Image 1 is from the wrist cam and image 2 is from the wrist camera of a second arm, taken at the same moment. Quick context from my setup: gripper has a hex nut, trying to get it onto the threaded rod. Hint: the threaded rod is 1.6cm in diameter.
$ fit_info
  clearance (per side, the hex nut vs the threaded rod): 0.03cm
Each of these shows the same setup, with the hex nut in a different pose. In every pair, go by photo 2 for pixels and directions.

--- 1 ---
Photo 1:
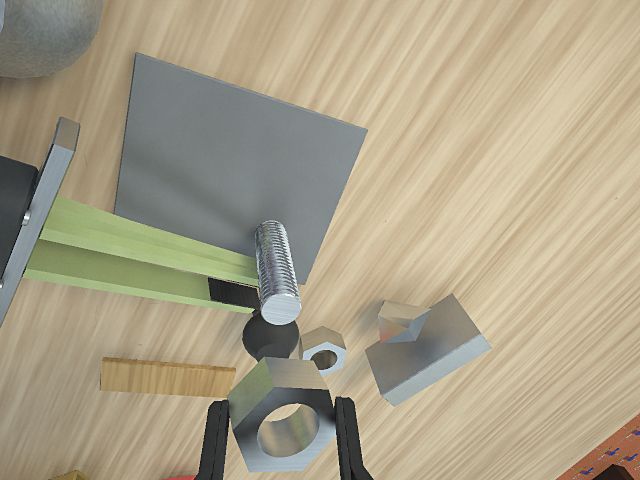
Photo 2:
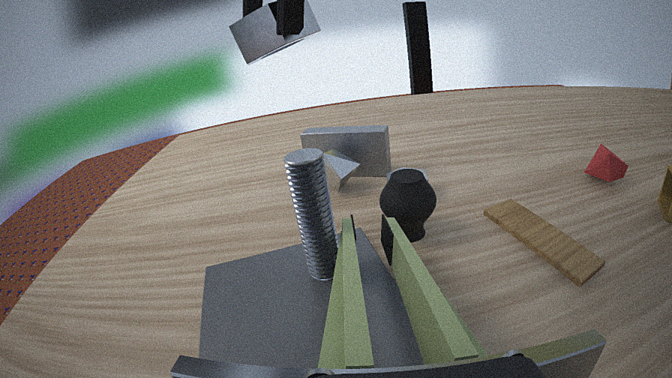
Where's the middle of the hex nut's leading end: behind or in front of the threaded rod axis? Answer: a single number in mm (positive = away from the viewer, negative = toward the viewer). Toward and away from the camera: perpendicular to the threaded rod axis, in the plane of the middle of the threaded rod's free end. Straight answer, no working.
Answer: -5.4
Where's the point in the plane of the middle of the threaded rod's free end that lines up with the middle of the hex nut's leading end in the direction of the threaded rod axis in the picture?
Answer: (302, 159)

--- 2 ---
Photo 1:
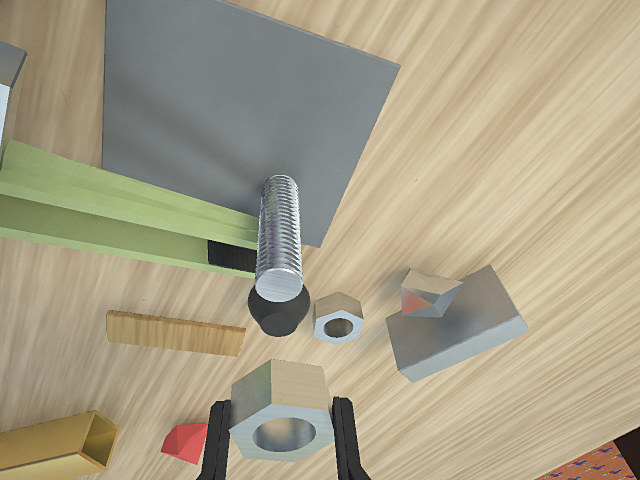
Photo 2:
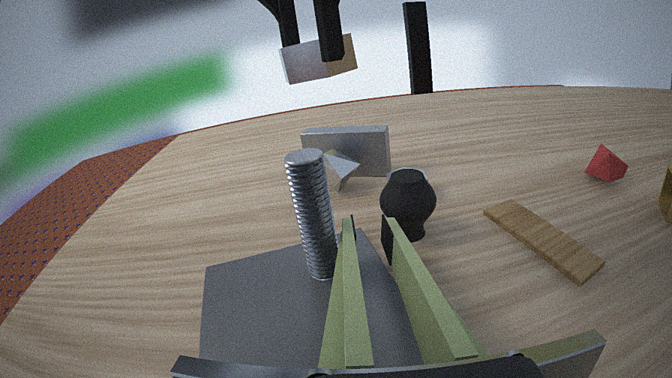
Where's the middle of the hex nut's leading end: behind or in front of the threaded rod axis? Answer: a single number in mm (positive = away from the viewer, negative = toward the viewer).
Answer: 7.1
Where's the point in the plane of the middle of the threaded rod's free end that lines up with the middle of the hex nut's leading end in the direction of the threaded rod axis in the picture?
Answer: (331, 144)

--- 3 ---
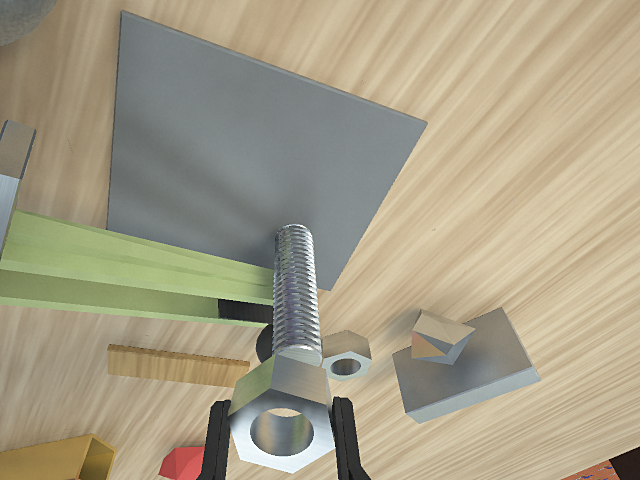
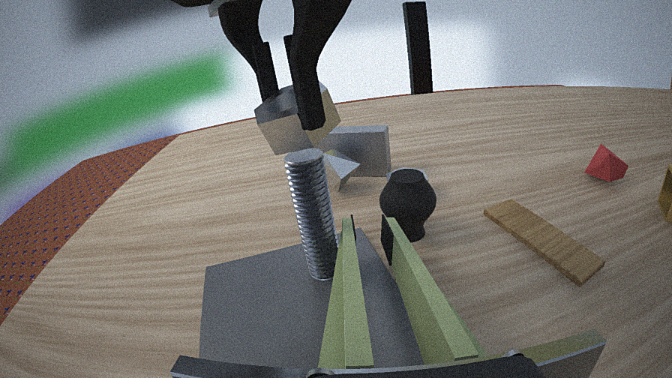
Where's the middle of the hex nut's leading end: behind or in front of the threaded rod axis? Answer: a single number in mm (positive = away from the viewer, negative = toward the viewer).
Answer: -2.8
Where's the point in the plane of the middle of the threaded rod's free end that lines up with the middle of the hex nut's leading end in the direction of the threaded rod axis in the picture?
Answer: (308, 156)

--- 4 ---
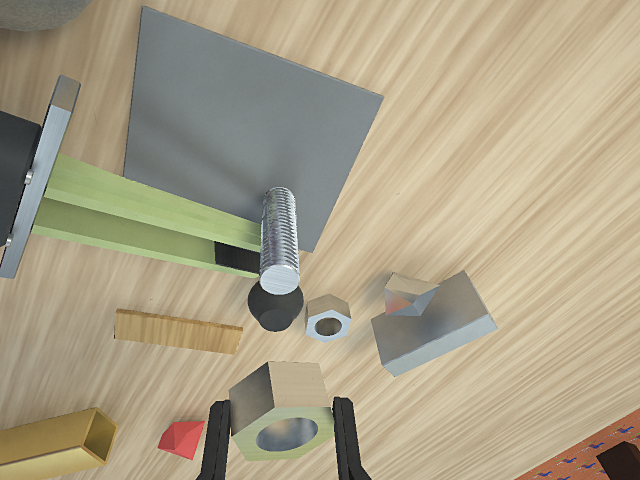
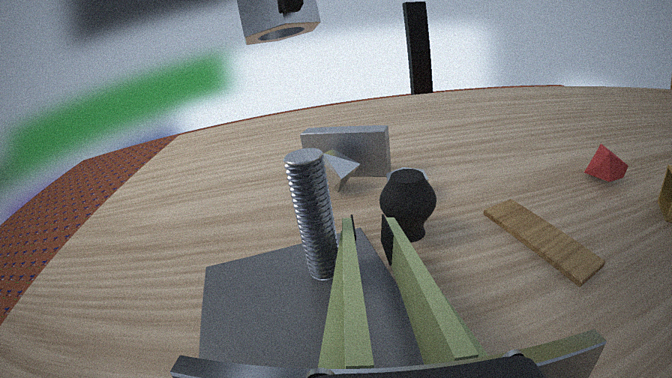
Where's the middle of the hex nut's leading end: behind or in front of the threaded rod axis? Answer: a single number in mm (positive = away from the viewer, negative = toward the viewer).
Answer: -0.1
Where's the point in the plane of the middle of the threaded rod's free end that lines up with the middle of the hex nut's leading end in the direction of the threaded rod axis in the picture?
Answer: (302, 154)
